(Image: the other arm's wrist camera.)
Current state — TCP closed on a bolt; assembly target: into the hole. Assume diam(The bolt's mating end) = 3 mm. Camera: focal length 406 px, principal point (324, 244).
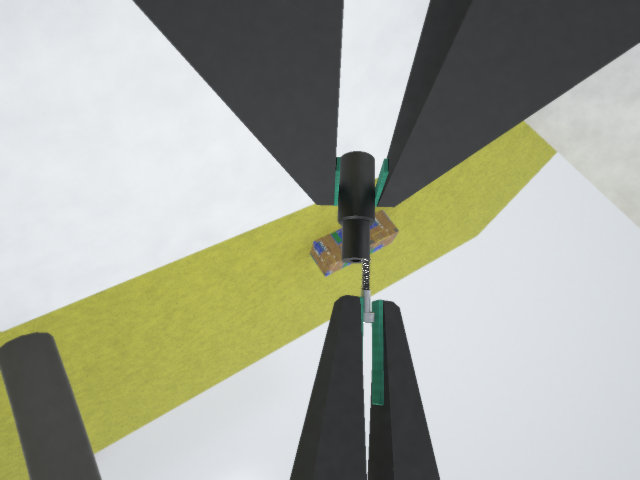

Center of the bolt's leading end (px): (366, 258)
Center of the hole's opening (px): (355, 260)
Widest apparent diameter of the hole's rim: 11 px
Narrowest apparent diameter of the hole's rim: 2 px
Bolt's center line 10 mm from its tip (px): (365, 292)
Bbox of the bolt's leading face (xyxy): [361, 258, 371, 258]
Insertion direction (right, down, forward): [0.03, -0.97, 0.25]
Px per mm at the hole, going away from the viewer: 0.7
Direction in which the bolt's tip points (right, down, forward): [0.02, -1.00, 0.08]
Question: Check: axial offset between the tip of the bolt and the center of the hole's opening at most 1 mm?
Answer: Yes
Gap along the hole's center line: 0.04 cm
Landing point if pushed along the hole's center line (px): (366, 257)
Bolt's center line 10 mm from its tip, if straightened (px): (365, 292)
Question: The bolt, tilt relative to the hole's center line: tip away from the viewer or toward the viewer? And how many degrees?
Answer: 10 deg toward
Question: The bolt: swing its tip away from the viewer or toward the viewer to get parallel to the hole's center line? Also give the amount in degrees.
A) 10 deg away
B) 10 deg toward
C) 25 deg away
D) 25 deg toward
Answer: A
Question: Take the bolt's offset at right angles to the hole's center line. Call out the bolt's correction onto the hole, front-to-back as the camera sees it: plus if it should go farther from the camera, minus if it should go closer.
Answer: +5.0 mm
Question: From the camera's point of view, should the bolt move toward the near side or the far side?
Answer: Toward the far side.
